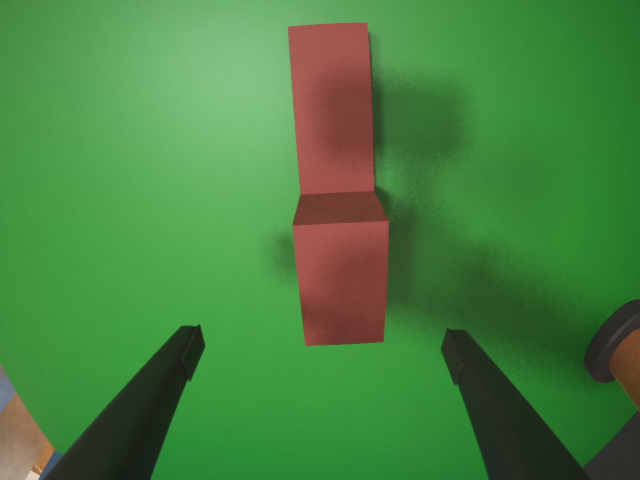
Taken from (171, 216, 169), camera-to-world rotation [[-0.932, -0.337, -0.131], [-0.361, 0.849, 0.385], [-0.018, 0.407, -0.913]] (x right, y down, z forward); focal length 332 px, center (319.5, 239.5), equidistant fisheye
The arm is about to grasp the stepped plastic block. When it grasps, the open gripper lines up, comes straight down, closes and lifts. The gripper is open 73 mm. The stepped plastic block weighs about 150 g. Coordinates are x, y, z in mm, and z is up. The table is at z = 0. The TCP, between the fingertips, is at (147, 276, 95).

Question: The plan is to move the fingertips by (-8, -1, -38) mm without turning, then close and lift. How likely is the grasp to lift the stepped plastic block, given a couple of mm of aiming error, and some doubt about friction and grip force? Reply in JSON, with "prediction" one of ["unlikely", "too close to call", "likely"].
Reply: {"prediction": "too close to call"}
